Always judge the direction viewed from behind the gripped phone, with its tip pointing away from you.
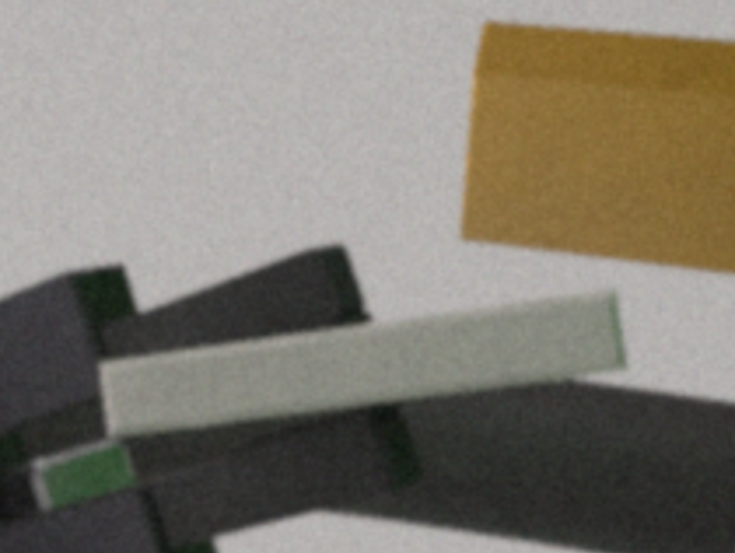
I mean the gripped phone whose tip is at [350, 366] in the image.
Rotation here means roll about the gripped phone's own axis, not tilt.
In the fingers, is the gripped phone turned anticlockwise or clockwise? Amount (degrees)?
Anticlockwise, 10.1°
